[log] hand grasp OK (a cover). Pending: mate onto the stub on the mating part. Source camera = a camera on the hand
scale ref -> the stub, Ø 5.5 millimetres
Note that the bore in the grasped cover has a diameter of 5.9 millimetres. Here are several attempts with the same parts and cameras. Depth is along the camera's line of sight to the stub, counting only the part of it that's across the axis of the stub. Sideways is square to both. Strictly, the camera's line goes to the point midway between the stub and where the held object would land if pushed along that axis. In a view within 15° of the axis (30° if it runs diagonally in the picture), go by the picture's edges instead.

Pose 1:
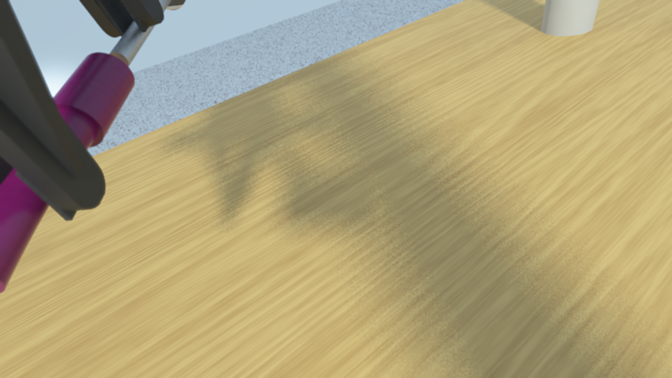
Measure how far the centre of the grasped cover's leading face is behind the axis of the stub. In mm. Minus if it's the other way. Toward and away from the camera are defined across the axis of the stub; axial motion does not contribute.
0.0
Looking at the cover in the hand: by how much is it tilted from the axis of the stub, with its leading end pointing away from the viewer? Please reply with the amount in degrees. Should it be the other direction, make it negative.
0
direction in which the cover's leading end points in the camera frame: [-0.05, -0.75, 0.66]
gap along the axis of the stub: 6.6 mm

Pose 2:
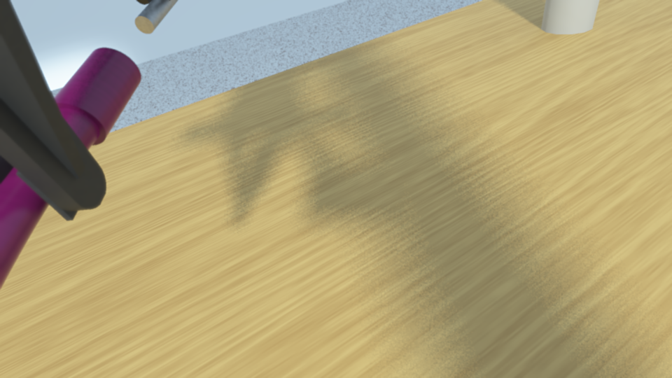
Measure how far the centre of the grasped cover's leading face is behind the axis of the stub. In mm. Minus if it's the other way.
+0.6
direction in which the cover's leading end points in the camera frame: [0.02, -0.77, 0.63]
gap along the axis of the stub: 21.9 mm

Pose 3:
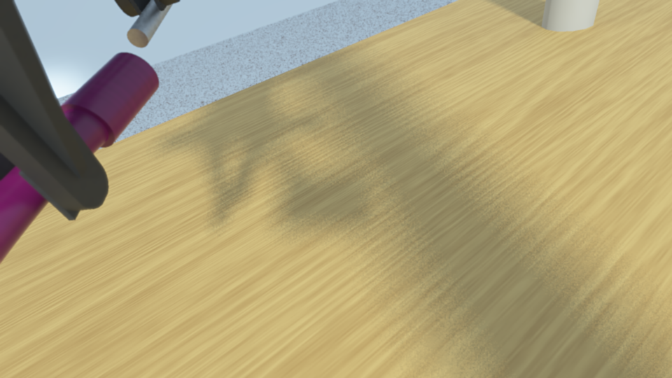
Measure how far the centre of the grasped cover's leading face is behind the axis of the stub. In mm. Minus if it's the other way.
+2.9
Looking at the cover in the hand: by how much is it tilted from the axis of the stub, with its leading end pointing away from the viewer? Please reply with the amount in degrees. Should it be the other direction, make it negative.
-8
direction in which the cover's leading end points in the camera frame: [0.14, -0.74, 0.65]
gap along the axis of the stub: 10.1 mm

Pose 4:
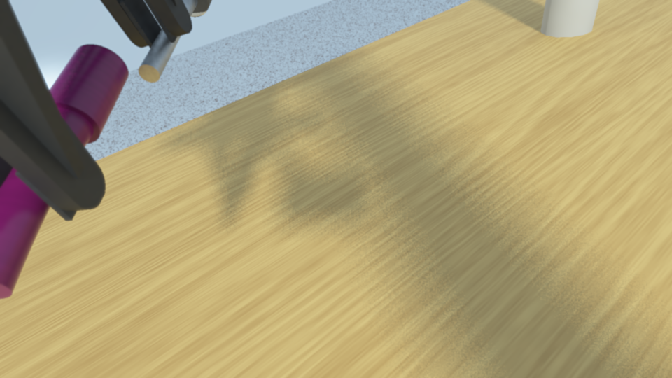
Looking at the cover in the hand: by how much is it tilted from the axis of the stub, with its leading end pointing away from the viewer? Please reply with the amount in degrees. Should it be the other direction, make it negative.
-2
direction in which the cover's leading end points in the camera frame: [-0.06, -0.79, 0.61]
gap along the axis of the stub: 1.1 mm

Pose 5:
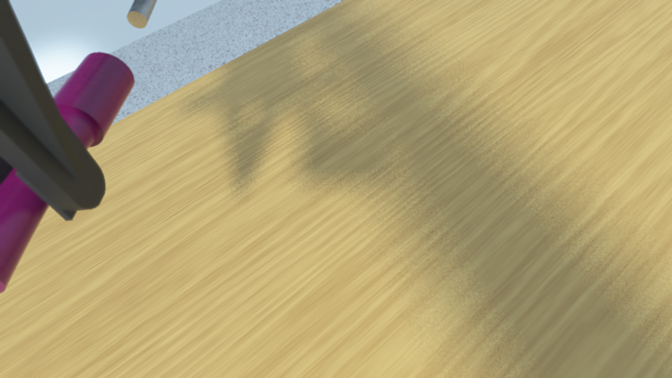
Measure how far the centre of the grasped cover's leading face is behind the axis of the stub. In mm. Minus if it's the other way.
+3.1
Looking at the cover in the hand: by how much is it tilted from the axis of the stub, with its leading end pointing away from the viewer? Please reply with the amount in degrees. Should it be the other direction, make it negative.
+4
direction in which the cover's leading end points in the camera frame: [-0.05, -0.75, 0.66]
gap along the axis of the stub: 23.1 mm

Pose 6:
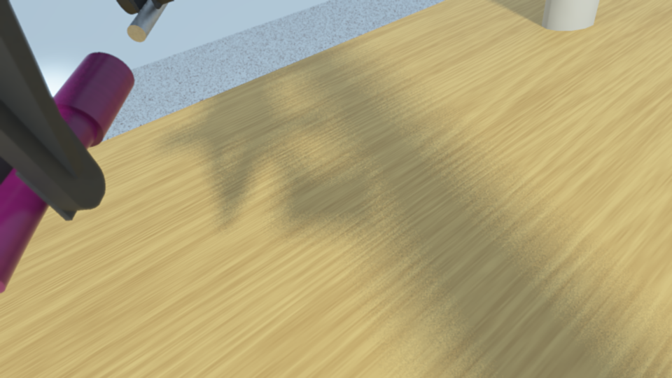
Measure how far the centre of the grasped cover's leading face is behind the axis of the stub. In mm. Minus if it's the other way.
0.0
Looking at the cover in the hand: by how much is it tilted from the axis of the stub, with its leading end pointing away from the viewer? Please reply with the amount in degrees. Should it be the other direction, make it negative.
0
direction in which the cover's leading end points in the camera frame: [-0.05, -0.75, 0.66]
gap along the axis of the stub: 23.2 mm

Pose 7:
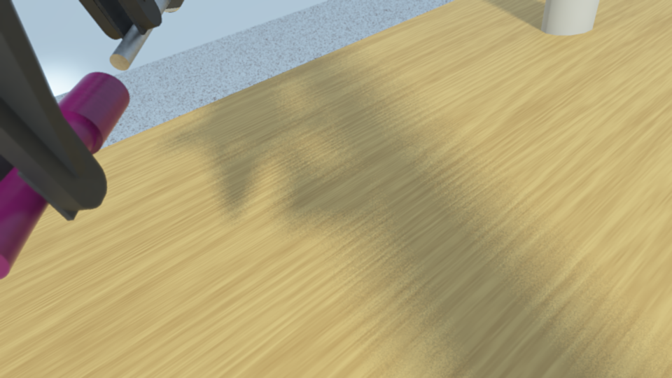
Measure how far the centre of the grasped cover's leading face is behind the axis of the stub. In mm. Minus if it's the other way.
+1.4
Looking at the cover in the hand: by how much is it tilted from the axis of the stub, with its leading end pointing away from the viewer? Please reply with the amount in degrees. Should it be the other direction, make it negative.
+10
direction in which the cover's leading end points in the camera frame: [-0.15, -0.63, 0.76]
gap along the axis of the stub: 13.4 mm

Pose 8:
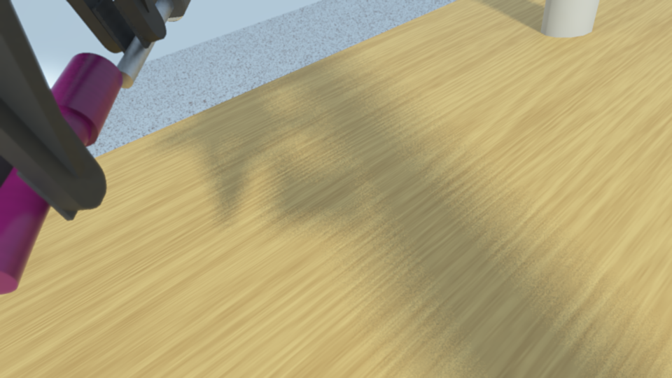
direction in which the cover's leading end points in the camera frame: [-0.13, -0.74, 0.66]
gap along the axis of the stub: 0.5 mm
